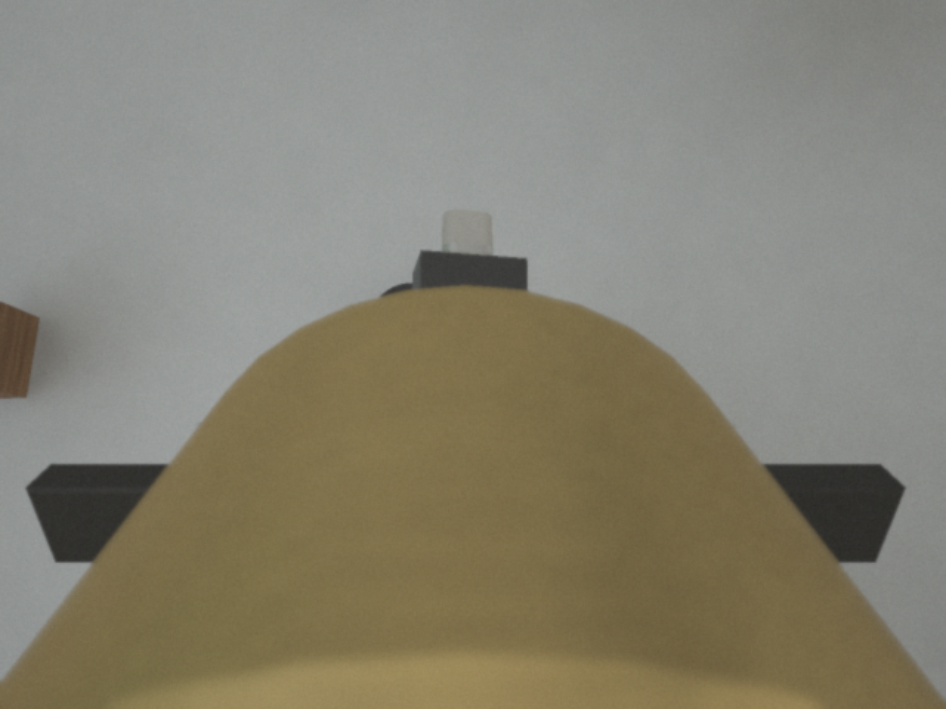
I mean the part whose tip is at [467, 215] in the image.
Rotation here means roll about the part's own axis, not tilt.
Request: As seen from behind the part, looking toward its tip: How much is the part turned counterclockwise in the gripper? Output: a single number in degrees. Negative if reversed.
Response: -11.9
